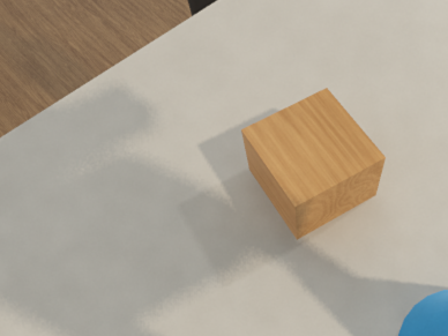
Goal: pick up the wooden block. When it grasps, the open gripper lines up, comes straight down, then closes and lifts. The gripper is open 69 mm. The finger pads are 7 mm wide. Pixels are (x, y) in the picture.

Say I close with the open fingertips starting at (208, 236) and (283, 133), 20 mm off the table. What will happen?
A finger hits the wooden block on the way in.
